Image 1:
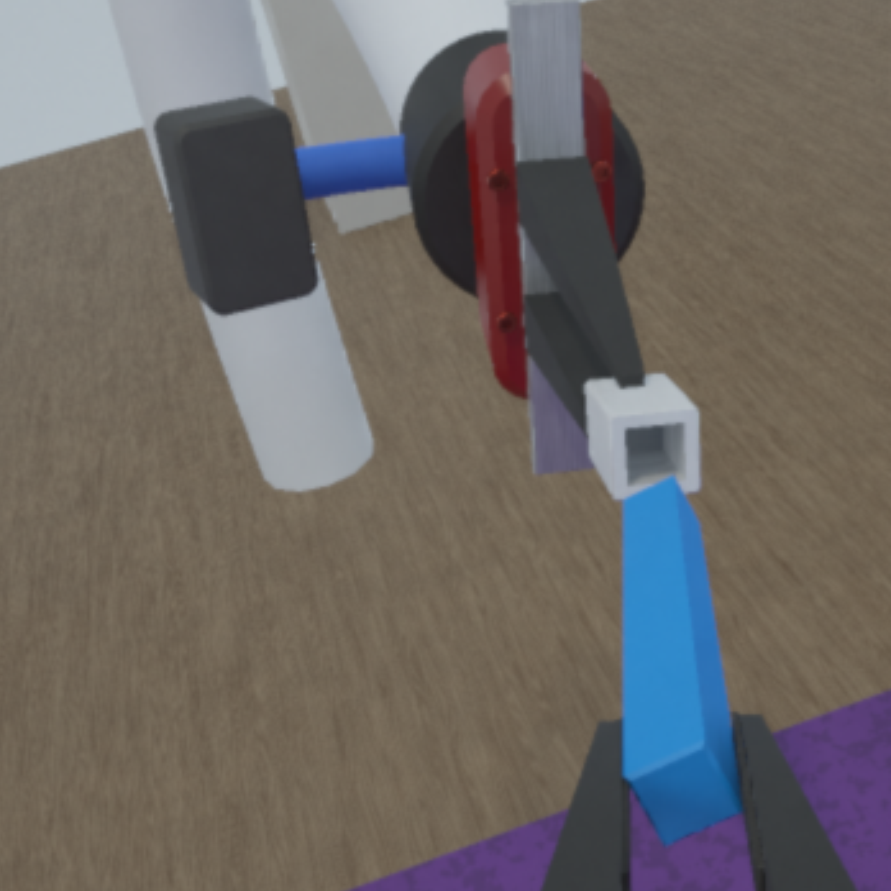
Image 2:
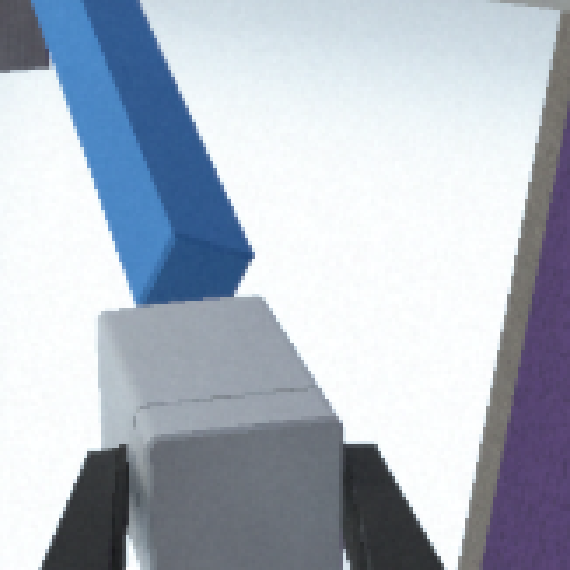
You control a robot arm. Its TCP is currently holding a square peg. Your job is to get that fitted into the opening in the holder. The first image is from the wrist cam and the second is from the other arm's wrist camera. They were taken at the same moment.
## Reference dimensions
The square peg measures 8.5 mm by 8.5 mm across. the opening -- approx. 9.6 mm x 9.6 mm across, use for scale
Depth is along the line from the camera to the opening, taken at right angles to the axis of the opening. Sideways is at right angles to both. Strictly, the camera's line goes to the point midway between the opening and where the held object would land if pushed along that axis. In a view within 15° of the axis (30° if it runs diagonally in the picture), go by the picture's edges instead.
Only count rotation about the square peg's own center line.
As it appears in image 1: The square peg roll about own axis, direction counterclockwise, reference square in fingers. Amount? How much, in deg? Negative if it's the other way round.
24
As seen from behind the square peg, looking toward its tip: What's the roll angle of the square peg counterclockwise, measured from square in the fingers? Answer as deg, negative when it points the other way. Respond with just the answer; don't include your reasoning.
24
